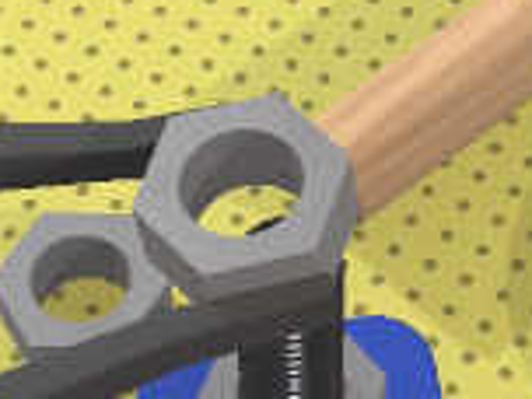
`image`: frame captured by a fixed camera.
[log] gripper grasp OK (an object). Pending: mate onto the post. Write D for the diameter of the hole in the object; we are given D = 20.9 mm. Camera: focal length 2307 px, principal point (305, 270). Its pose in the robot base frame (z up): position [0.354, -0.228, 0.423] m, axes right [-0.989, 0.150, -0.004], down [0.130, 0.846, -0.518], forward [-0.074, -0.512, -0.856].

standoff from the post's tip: 0.0086 m
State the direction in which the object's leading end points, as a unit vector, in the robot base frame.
[-0.10, 0.01, -0.99]
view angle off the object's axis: 33 degrees
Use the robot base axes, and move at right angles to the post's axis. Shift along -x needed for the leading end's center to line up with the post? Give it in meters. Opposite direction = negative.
0.0058
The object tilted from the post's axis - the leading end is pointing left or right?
right
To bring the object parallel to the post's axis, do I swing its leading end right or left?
left
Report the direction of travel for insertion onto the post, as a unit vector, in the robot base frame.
[0.00, 0.00, -1.00]
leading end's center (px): (254, 236)
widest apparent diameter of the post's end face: 104 px
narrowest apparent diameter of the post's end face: 88 px
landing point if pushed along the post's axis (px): (255, 262)
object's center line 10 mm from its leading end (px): (246, 204)
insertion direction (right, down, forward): [0.00, 0.52, 0.86]
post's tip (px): (288, 260)
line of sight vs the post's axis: 31 degrees
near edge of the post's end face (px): (290, 305)
